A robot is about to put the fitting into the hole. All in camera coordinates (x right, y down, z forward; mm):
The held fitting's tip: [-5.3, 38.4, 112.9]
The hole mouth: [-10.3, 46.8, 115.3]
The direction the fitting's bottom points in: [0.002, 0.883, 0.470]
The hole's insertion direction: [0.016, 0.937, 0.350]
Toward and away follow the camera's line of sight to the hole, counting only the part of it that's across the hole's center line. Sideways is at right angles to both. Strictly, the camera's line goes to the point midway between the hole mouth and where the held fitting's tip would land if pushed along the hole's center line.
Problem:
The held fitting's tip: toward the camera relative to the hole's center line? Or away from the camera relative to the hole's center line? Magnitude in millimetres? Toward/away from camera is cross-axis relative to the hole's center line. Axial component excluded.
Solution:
Away, 0.2 mm
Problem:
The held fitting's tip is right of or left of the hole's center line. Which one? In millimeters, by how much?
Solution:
Right, 5.1 mm
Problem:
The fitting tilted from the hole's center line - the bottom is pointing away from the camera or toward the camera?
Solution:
Away
